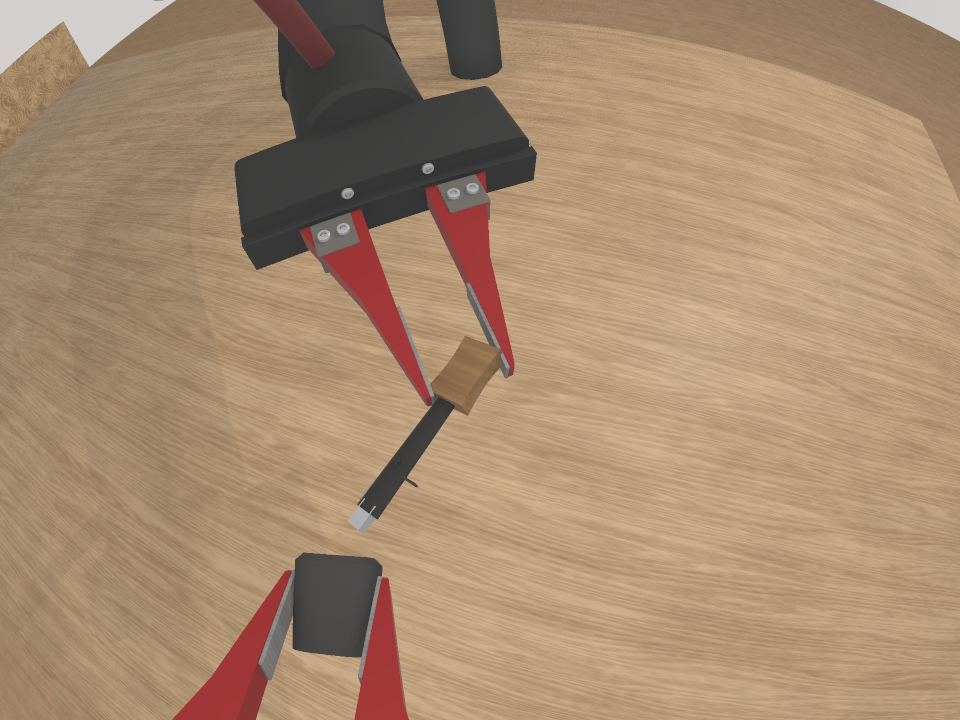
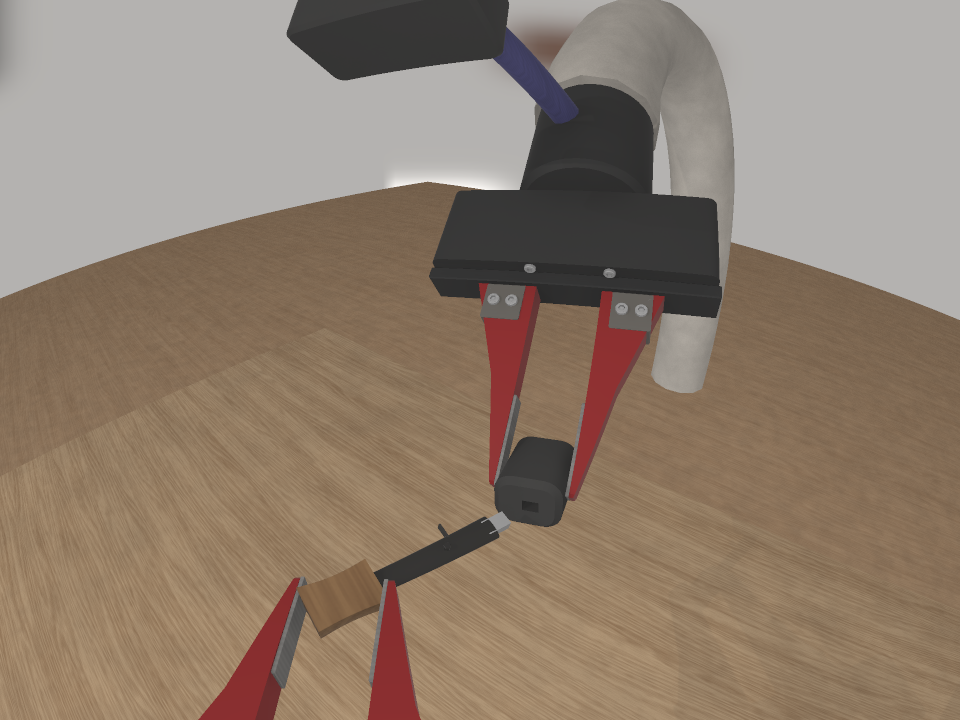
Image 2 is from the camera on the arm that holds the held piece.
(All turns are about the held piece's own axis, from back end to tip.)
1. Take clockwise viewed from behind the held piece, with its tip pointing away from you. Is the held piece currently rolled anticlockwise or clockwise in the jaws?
Clockwise

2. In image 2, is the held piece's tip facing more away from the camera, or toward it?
Away
